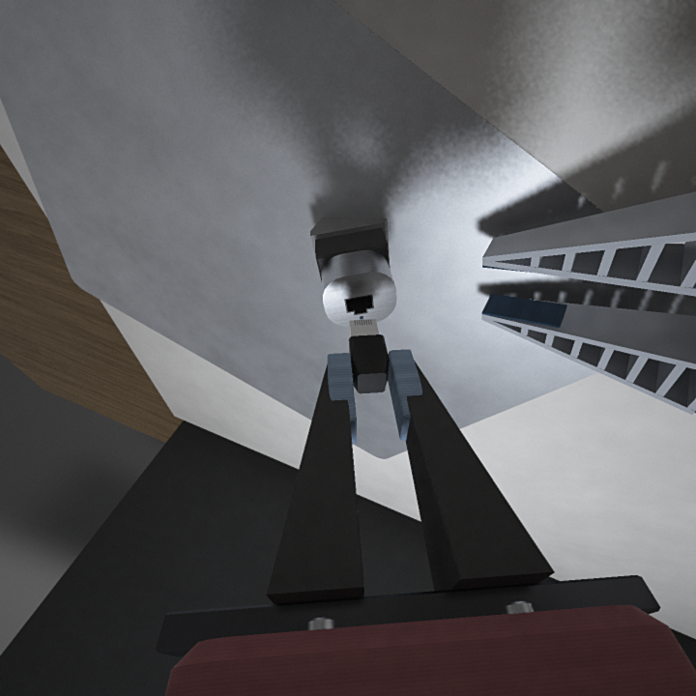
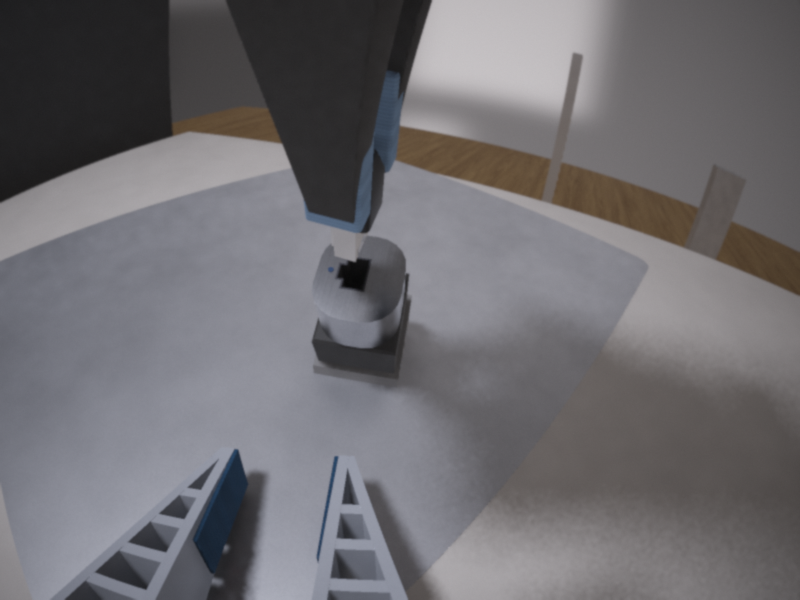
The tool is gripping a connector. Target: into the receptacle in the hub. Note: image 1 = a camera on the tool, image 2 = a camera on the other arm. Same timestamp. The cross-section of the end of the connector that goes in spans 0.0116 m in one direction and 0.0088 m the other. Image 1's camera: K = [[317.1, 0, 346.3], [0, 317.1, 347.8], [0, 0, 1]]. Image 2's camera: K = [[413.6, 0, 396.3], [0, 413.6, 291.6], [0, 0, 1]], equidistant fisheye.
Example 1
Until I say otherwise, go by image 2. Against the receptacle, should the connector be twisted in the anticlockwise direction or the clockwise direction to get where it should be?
anticlockwise

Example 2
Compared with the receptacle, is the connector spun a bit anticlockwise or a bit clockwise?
clockwise

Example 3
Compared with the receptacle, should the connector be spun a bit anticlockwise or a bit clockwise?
anticlockwise
